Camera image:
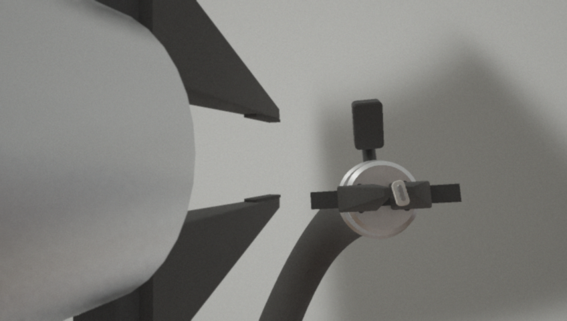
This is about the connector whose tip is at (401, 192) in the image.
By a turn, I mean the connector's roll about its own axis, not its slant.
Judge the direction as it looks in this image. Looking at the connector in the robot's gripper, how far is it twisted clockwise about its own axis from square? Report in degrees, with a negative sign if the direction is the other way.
-11
